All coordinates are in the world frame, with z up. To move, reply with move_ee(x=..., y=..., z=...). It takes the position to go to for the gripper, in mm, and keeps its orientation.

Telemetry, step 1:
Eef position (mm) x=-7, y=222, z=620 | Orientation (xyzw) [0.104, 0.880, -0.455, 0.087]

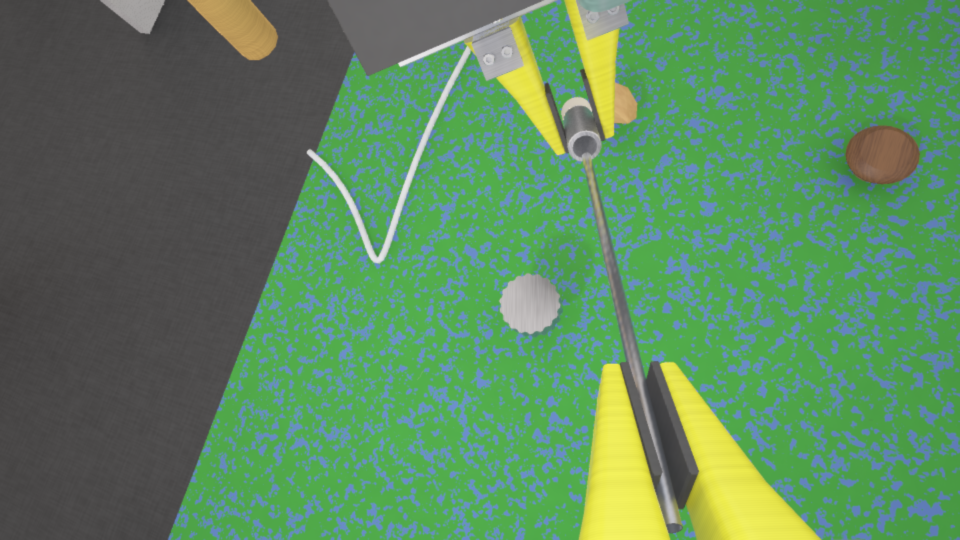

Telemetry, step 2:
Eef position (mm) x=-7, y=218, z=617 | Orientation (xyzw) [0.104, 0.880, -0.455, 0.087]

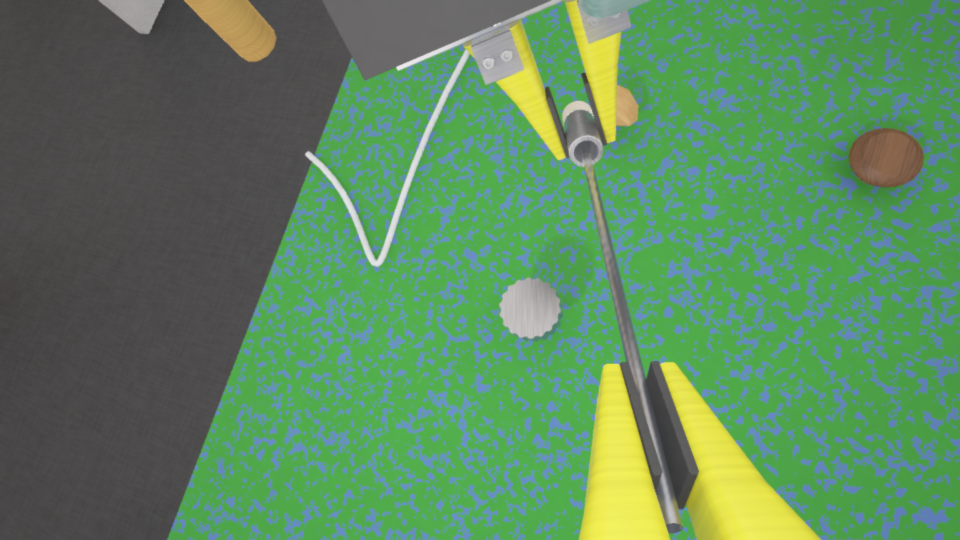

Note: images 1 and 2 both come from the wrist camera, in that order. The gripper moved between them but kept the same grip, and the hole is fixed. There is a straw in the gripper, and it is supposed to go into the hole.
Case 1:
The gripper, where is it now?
x=-7, y=218, z=617

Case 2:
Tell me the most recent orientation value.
[0.104, 0.880, -0.455, 0.087]
